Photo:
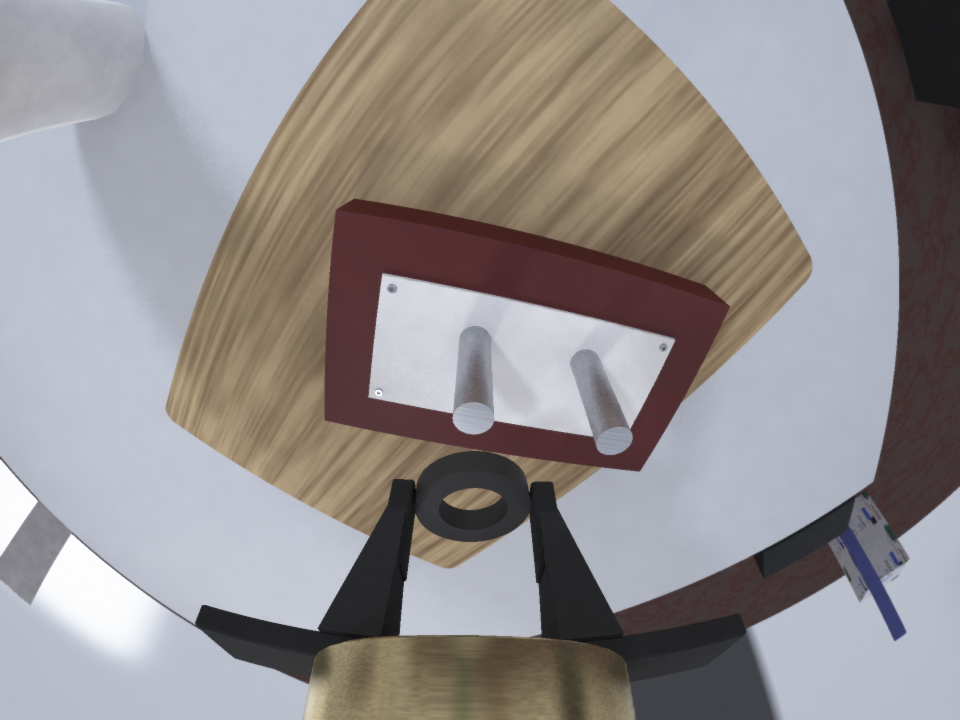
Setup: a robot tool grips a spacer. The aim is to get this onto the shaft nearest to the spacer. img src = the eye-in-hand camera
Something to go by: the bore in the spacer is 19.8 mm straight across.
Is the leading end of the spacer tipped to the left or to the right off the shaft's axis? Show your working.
Leading end at [472, 489]
10 mm back along its center line: [473, 516]
If it were straight, that would be at [471, 516]
The difference has a component of 2.0 px to the right
At about 3.54 px/mm, that's 2.0 / 3.54 = 0.6 mm
Its rear end leans asin(0.6 / 10) = 3° that way, so its leading end points to the left
Final answer: Left
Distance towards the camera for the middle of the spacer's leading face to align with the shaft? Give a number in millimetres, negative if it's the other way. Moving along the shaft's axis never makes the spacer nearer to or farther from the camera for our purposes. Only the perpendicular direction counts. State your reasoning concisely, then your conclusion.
Leading end at [472, 489], shaft at [473, 418]
Gap along the axis ≈ 33.2 mm
Pushed straight on, it lands at [473, 419]
Its miss has a component of 1.1 px further from the camera
Scale that way ≈ 2.14 px/mm
Offset = 1.1 / 2.14 = 0.5 mm
Final answer: +0.5
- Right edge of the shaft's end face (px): [494, 419]
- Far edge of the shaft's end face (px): [473, 434]
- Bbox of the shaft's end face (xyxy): [452, 402, 494, 434]
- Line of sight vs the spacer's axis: 49°
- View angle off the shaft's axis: 39°
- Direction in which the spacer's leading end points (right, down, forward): [-0.06, -0.52, 0.85]
